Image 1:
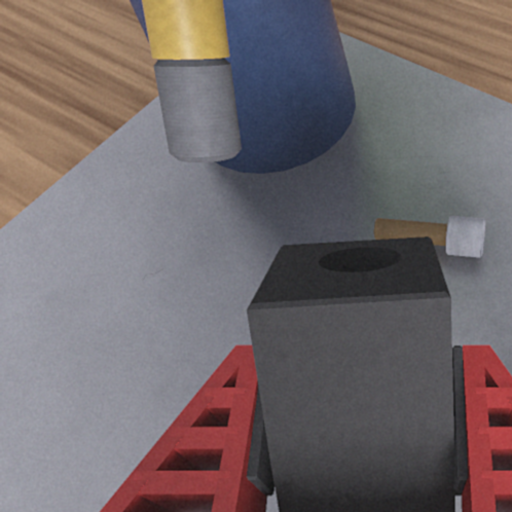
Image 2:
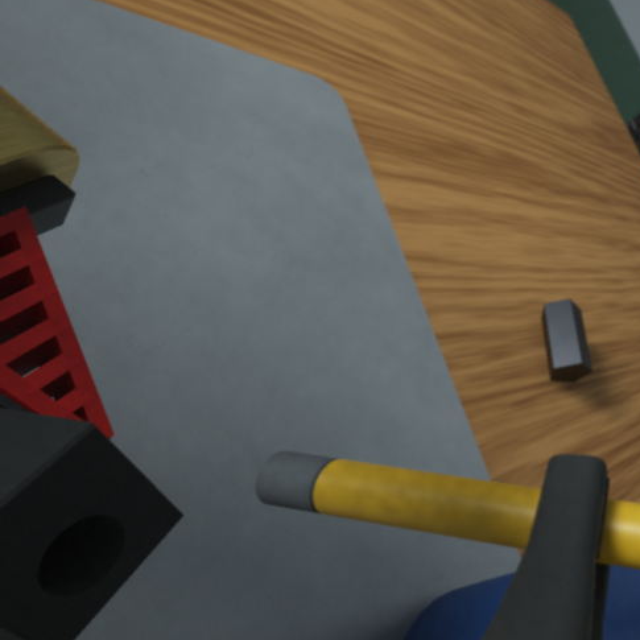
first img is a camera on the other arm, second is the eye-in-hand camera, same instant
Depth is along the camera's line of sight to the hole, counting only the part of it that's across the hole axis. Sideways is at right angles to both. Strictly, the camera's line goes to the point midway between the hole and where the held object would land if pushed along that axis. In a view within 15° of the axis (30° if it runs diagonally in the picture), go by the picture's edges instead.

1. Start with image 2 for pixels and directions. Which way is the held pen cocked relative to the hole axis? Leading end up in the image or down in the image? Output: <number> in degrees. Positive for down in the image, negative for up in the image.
0
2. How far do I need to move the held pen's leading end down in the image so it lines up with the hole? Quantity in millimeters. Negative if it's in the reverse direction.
18.8
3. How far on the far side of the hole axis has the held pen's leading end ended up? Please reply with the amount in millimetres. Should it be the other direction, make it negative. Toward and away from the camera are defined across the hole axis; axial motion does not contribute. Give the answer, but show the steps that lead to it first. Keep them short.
Image 2: leading end at (274, 476), hole at (84, 554)
Image 1: leading end at (206, 156), hole at (360, 258)
Let g be the gap along the axis, d the offset away from image 2's camera, and s the offset downward in image 2
s ≈ -18.8 mm
In image 2 it looks 21.0 mm out along the axis: 0.68 g + 0.73 d + 0.07 s = 21.0
In image 1 it looks 18.0 mm out along the axis: 0.96 g + 0.27 d + 0.1 s = 18.0
Solving: g = 16.4 mm, d = 15.3 mm
Final answer: 15.3
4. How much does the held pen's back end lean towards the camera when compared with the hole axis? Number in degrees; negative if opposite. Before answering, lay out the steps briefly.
Leading end at (274, 476)
50 mm back along its center line: (494, 512)
If it were straight, that would be at (501, 513)
The difference has a component of 6.8 px towards the camera
At about 1.69 px/mm, that's 6.8 / 1.69 = 4.0 mm
Its back end leans asin(4.0 / 50) = 5° that way, so its leading end points away from the camera
Final answer: 5
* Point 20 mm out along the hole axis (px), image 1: (349, 129)
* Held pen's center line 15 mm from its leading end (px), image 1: (191, 54)
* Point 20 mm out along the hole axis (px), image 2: (184, 574)
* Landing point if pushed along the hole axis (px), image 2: (205, 465)
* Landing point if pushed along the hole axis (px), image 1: (223, 255)
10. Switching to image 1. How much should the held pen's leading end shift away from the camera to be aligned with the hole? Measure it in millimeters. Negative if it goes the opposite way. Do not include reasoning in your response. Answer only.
-10.4
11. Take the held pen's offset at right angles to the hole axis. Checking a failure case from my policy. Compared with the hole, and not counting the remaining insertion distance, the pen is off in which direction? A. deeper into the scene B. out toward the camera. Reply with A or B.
A
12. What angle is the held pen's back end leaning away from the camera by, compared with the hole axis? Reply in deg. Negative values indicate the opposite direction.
-4
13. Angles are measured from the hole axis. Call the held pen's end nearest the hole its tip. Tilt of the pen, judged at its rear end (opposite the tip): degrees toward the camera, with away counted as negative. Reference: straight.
4°
